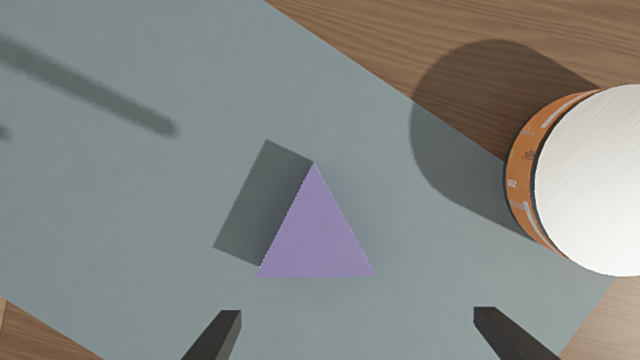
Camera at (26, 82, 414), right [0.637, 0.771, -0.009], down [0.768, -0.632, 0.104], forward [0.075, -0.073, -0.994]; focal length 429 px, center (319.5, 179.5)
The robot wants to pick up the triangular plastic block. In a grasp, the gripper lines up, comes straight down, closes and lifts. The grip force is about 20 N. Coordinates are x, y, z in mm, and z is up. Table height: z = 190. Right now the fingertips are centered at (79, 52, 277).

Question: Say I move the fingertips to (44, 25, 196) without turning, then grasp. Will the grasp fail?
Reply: Yes.

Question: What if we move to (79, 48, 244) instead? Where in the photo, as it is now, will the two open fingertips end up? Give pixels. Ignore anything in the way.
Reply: (248, 290) and (436, 288)

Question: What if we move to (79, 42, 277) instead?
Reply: (219, 335) and (449, 332)

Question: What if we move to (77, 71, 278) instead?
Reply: (279, 278) and (516, 274)

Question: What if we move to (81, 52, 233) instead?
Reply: (263, 278) and (441, 275)

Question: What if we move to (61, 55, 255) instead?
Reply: (228, 253) and (431, 250)

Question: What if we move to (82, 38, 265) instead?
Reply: (223, 333) and (435, 331)
